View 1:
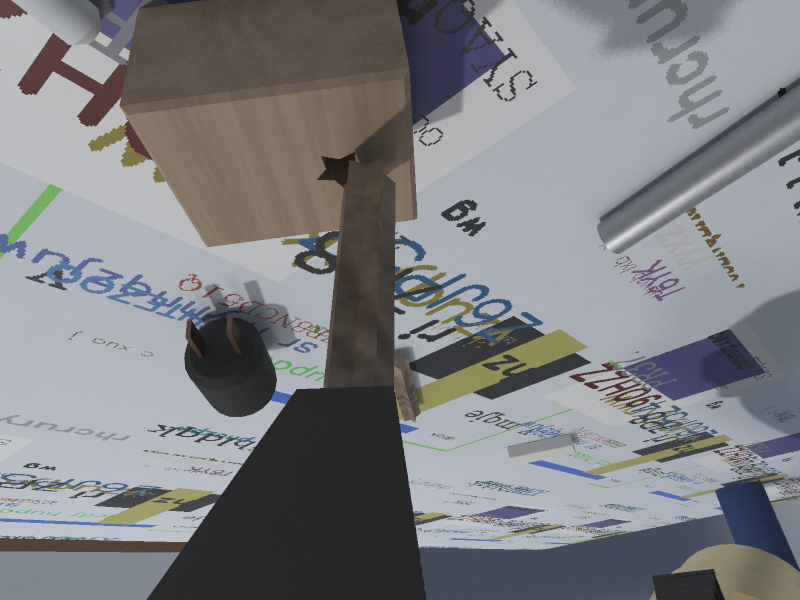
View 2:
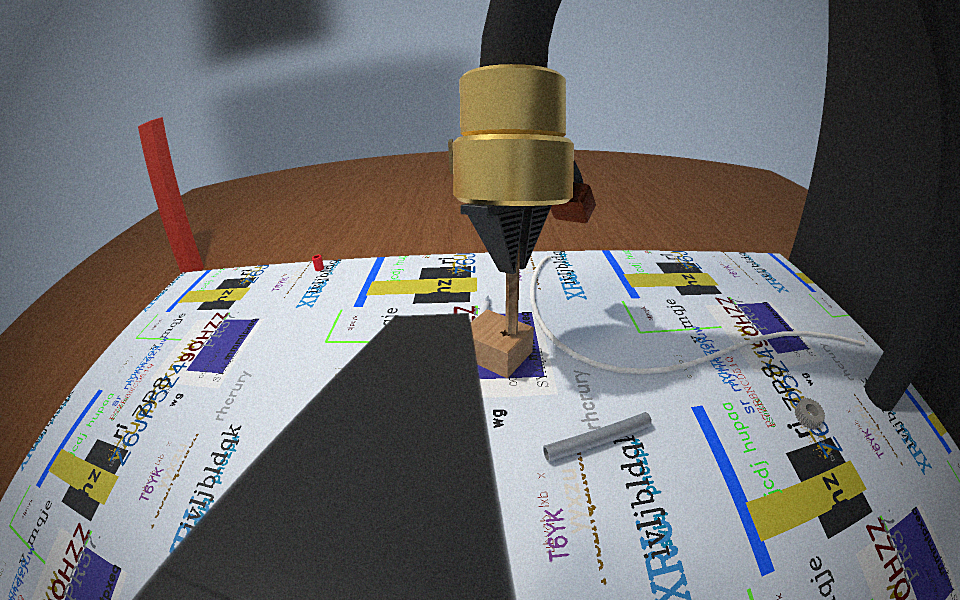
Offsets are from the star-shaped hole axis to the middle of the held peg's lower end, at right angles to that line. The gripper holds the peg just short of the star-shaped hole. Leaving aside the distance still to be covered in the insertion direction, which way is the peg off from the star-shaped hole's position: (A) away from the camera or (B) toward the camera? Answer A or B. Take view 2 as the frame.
B
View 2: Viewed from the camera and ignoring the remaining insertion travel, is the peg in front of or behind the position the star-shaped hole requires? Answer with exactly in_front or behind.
in_front
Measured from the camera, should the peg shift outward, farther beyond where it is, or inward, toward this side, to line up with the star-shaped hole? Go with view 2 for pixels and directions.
Outward
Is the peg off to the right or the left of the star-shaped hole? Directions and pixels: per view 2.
It's off to the right.
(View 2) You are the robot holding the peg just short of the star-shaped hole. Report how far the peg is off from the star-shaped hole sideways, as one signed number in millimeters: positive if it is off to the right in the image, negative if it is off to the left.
+4.4 mm
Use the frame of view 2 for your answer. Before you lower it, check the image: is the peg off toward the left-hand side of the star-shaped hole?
No
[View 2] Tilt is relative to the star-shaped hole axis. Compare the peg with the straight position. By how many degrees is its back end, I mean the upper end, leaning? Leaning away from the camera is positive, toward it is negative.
+12°
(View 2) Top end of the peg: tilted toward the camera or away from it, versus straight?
Away
